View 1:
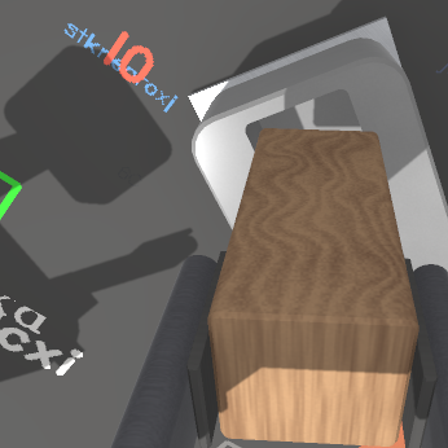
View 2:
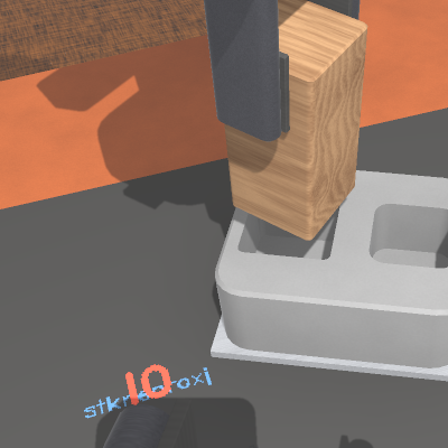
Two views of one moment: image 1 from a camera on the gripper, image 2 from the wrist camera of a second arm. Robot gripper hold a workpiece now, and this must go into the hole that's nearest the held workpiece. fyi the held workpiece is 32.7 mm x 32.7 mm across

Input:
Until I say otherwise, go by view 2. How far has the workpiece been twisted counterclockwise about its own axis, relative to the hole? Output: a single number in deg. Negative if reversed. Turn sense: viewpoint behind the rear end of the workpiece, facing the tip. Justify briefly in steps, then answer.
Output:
Across its tip, its midline runs from (258, 178) to (332, 212)
Matched to the hole, that would run from (251, 189) to (338, 200)
So it's rolled about 22° clockwise
Final answer: -22
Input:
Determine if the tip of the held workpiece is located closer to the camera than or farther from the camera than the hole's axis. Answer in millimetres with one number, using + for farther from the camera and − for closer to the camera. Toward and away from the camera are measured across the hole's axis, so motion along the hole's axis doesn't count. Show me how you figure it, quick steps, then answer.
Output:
View 2: tip at (294, 195), hole at (291, 223)
View 1: tip at (317, 179), hole at (313, 154)
Let g be the gap along the axis, d the offset away from view 2's camera, and s the offset to the right in view 2
s ≈ 2.1 mm
In view 2 it looks 9.9 mm out along the axis: 0.72 g + 0.69 d = 9.9
In view 1 it looks 0.8 mm across the axis (right is positive): 0.86 d + 0.51 s = 0.8
Solving: g = 14.1 mm, d = -0.3 mm
Final answer: -0.3
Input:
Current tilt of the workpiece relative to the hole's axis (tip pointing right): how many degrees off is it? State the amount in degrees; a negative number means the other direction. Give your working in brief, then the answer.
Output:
Tip at (294, 195)
50 mm back along its center line: (293, 81)
If it were straight, that would be at (287, 74)
The difference has a component of 6.1 px right
At about 3.27 px/mm, that's 6.1 / 3.27 = 1.9 mm
Its rear end leans asin(1.9 / 50) = 2° that way, so its tip points left
Final answer: -2
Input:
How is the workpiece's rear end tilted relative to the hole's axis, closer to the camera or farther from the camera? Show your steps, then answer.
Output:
If it were straight, the workpiece would be seen about 48° from end-on
It's seen about 44° from end-on
Its rear end leans 48 - 44 = 4° closer to the camera, so its tip points farther from the camera
Final answer: closer
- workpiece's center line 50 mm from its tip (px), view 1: (313, 308)
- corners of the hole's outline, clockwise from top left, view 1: (242, 126), (345, 86), (380, 180), (284, 214)
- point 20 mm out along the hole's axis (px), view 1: (314, 183)
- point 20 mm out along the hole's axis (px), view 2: (288, 182)
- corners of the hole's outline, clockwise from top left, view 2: (255, 189), (341, 197), (329, 260), (236, 251)
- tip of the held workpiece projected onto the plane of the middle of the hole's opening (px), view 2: (296, 223)
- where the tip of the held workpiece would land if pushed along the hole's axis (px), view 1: (316, 159)
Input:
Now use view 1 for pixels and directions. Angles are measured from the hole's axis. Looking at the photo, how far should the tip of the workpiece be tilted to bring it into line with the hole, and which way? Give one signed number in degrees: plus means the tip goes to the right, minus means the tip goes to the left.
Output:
-3°
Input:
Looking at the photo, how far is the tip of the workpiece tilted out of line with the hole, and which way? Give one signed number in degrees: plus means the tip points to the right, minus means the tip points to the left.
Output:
3°
